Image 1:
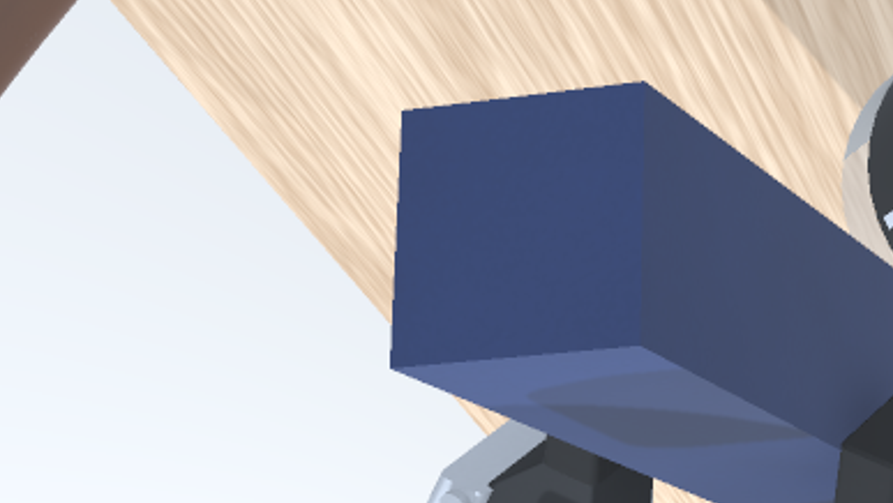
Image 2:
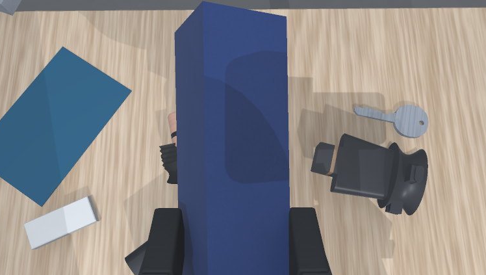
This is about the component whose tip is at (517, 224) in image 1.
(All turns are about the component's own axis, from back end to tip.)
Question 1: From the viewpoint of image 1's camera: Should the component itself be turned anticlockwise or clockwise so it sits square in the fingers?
clockwise
